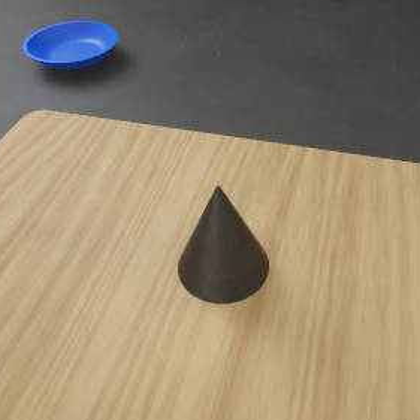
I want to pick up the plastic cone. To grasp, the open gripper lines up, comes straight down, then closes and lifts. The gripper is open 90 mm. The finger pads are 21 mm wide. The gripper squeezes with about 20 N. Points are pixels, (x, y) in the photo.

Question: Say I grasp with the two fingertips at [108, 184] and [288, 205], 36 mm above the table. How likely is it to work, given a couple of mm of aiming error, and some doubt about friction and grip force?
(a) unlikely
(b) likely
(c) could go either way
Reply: c
